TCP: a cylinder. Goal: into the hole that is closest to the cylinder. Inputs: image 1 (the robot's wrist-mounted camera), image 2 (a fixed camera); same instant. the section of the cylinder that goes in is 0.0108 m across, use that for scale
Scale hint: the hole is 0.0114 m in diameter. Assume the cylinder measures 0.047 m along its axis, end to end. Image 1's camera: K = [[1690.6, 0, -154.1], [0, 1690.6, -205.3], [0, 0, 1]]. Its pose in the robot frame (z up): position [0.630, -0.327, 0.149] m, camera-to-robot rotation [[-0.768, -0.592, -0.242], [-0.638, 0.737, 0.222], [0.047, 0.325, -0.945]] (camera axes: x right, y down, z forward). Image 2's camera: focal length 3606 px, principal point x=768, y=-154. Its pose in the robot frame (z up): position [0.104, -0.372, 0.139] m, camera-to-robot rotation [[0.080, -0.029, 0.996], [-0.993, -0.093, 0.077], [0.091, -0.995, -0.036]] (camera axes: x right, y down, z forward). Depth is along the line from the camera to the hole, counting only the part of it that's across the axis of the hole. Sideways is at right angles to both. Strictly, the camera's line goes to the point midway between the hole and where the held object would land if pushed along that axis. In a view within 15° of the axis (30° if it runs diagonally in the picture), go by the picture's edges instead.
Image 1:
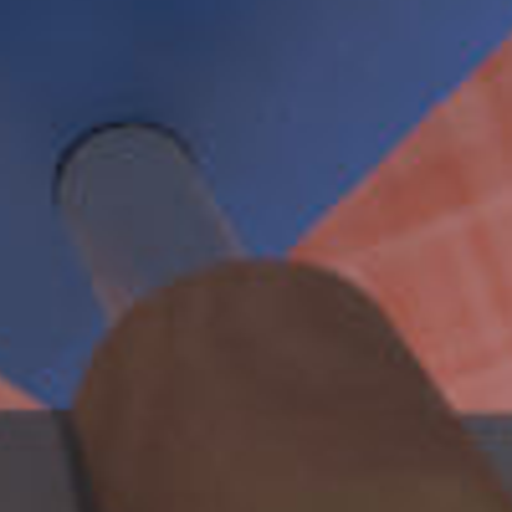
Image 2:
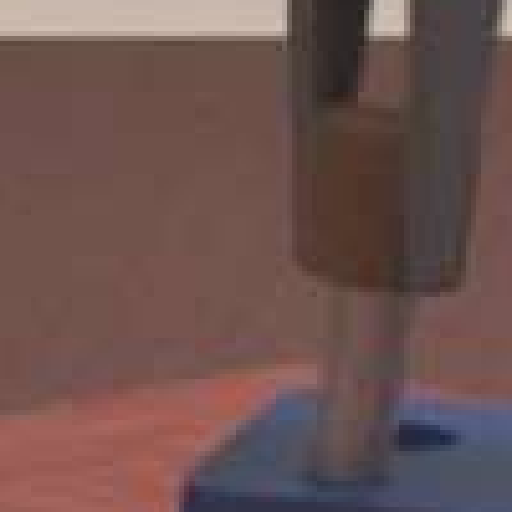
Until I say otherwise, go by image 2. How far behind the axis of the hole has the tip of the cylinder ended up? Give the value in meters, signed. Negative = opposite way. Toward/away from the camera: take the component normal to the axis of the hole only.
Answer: 0.0000
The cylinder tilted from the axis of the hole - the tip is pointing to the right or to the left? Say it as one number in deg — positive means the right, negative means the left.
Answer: -3.2
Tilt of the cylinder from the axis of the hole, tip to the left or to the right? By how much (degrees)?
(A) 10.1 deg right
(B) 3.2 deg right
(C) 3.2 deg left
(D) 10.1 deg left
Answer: C
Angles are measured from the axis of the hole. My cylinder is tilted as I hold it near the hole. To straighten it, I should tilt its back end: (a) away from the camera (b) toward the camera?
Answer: a
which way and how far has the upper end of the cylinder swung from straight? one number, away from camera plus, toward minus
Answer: -2.6°
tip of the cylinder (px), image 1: x=125, y=187
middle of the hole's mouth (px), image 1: x=124, y=183
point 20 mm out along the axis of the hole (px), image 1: x=185, y=345
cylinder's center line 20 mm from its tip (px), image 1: x=206, y=343
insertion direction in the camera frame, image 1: [-0.05, -0.32, 0.94]
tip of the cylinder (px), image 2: x=349, y=473
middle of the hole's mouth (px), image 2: x=349, y=477
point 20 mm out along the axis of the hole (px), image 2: x=362, y=324
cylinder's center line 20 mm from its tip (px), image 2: x=370, y=322
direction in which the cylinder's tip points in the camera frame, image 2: [-0.15, 0.99, 0.07]
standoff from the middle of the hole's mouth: 0.0005 m
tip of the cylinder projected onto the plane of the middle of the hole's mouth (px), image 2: x=348, y=477
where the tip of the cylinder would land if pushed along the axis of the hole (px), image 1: x=124, y=184
